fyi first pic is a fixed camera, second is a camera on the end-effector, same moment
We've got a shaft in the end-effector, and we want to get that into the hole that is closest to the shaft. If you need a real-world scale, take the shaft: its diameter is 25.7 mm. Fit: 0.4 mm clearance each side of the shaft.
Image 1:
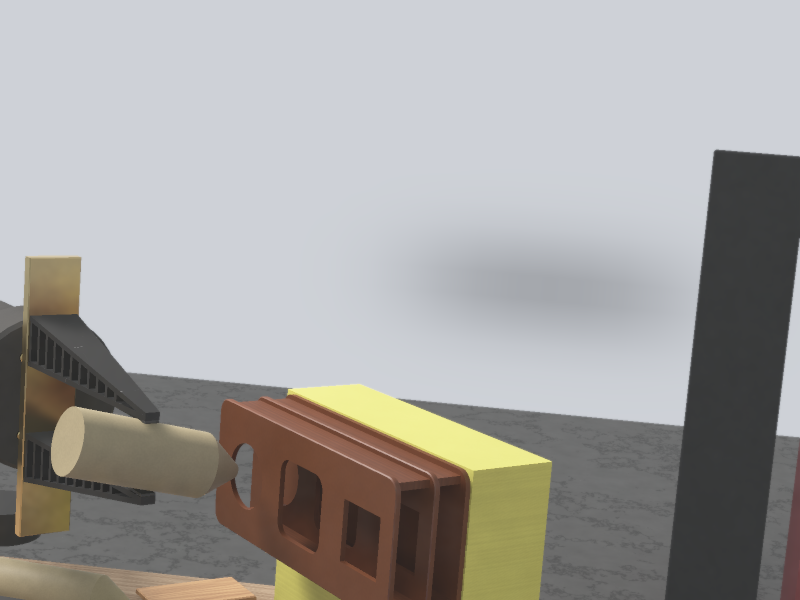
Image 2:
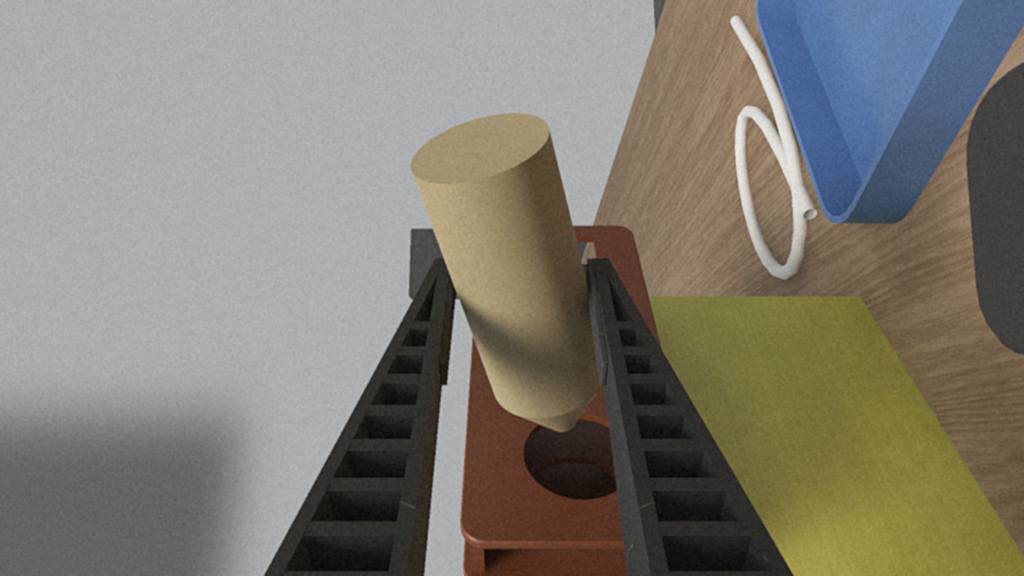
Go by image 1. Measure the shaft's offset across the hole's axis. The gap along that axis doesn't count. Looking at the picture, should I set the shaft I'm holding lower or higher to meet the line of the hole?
lower
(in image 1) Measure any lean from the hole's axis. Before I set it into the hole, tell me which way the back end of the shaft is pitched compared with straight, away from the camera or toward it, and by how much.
Toward the camera by 5°
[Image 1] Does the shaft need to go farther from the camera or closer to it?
Farther from the camera, by 4.2 mm.
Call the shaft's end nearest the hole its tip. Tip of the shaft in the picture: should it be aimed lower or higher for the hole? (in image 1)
higher
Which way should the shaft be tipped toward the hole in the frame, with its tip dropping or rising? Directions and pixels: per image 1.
rising
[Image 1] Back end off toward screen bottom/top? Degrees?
Toward screen top, 14°
